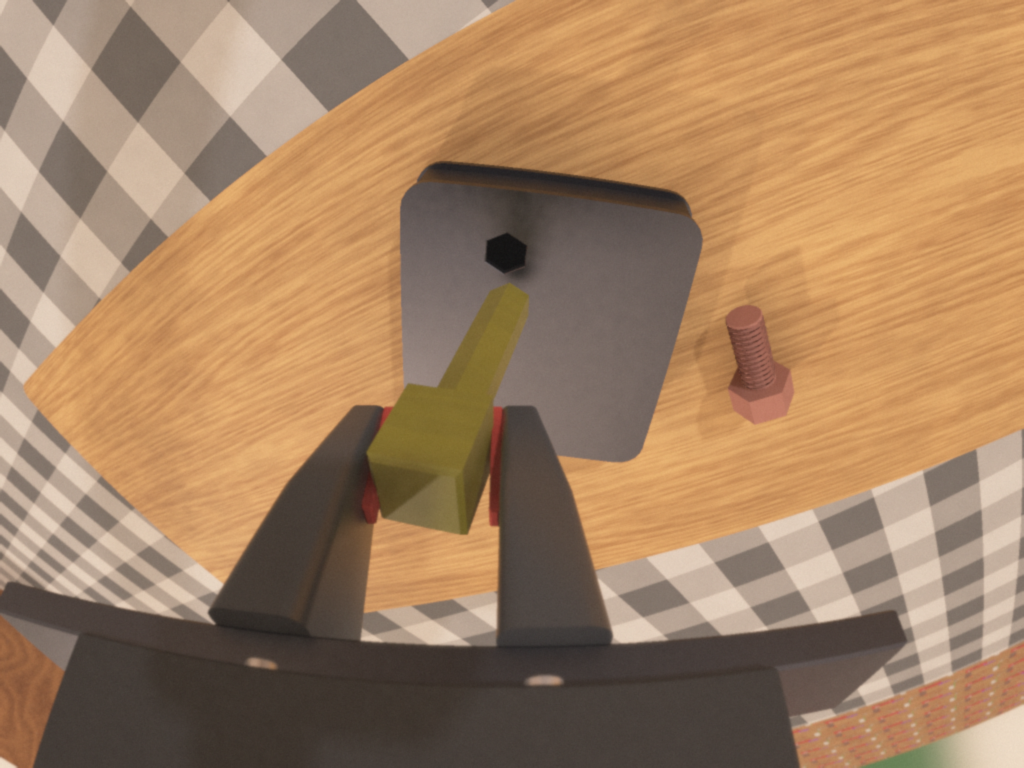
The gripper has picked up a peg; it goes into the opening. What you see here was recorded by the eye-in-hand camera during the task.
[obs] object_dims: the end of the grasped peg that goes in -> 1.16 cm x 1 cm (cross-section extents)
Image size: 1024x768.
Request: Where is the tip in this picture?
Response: (509, 302)
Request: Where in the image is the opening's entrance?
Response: (505, 253)
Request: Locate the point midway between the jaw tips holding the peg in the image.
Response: (443, 414)
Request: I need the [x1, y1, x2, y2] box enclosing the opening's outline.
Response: [485, 234, 526, 273]
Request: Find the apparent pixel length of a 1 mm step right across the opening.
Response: 3.9
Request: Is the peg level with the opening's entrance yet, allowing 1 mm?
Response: no
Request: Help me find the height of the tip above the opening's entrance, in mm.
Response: 9.7
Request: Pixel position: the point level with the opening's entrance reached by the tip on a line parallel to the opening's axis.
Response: (513, 284)
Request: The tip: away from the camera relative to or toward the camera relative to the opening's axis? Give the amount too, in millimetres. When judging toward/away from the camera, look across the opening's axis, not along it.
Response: 8.4 mm away
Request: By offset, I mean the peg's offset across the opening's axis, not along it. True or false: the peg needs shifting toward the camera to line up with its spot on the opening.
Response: True
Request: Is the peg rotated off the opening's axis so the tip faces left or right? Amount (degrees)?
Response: 7° right
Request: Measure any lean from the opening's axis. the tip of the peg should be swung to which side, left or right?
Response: left
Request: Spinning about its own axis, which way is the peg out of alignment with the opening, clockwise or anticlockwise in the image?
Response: It's out anticlockwise.
